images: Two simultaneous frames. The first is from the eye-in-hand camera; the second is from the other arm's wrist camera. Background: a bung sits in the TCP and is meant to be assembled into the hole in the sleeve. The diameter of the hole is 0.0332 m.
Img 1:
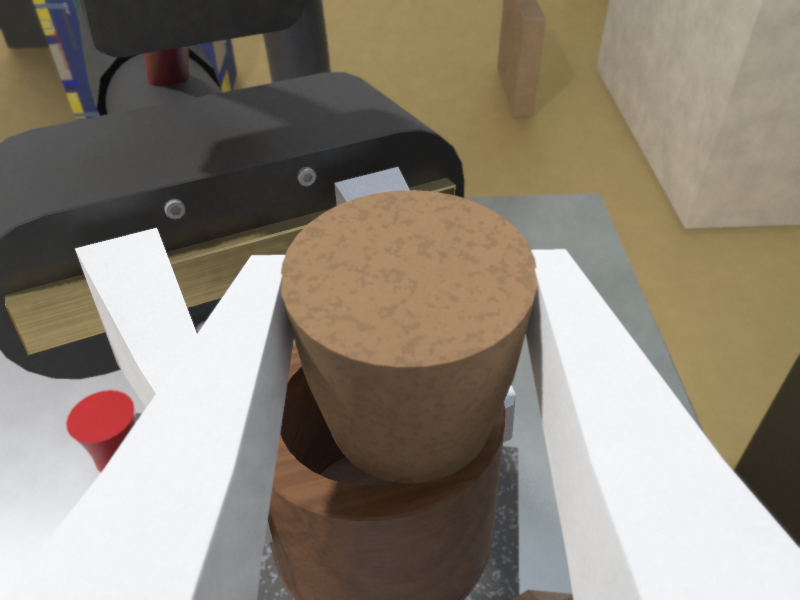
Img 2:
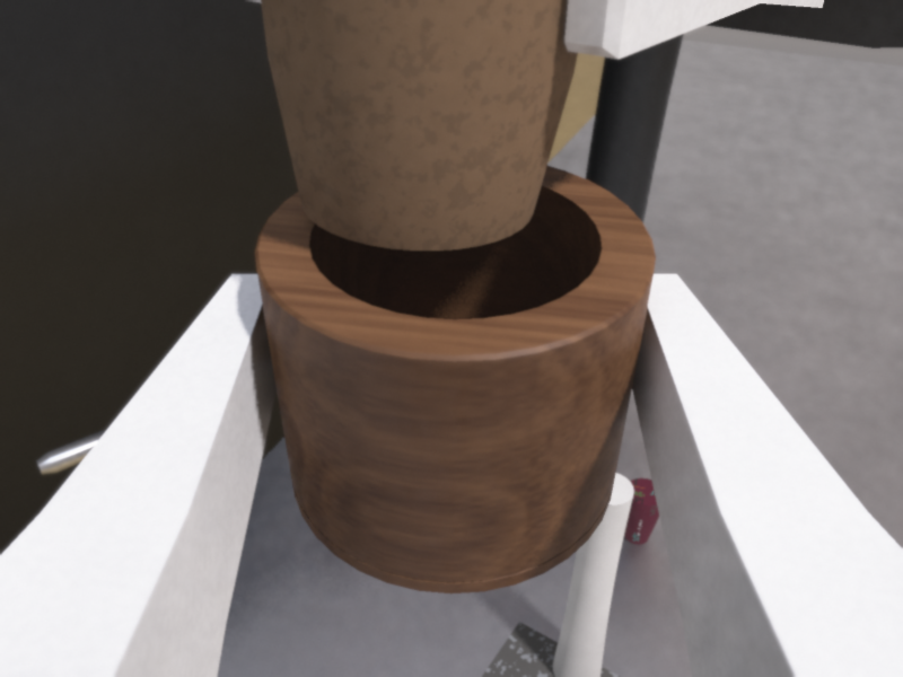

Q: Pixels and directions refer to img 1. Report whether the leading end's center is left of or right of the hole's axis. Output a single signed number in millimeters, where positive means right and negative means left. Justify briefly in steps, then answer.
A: Leading end at (410, 410), hole at (374, 404)
Gap along the axis ≈ 1.5 mm
Pushed straight in, it lands at (410, 416)
Its miss has a component of 36.4 px right
Scale that way ≈ 5.85 px/mm
Offset = 36.4 / 5.85 = 6.2 mm
Answer: 6.2
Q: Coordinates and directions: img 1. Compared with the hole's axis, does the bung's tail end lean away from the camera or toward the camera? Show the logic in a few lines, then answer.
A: If it were straight, the bung would be seen about 41° from end-on
It's seen about 36° from end-on
Its tail end leans 41 - 36 = 5° toward the camera, so its leading end points away from the camera
Answer: Toward
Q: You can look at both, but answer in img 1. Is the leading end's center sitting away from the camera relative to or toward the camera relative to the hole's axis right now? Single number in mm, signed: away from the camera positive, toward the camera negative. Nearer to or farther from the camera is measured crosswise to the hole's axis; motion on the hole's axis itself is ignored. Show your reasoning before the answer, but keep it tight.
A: Img 1: leading end at (410, 410), hole at (374, 404)
Img 2: leading end at (418, 199), hole at (455, 234)
Let g be the gap along the axis, d the offset away from img 1's camera, and s the offset to the right in img 1
s ≈ 6.2 mm
In img 1 it looks -1.4 mm out along the axis: 0.67 g + 0.74 d - 0.03 s = -1.4
In img 2 it looks 4.0 mm out along the axis: 0.87 g - 0.46 d + 0.2 s = 4.0
Solving: g = 1.6 mm, d = -3.1 mm
Answer: -3.1
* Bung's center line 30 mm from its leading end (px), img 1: (408, 281)
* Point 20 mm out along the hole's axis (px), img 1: (368, 317)
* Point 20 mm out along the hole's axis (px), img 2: (457, 58)
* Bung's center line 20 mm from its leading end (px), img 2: (423, 22)
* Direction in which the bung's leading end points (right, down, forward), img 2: [-0.05, 0.85, 0.52]
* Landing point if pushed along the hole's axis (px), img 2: (418, 211)
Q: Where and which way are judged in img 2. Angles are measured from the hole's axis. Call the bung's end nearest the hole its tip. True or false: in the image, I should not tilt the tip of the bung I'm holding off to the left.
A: True
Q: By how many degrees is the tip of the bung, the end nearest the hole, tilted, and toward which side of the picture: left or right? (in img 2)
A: 3° to the left
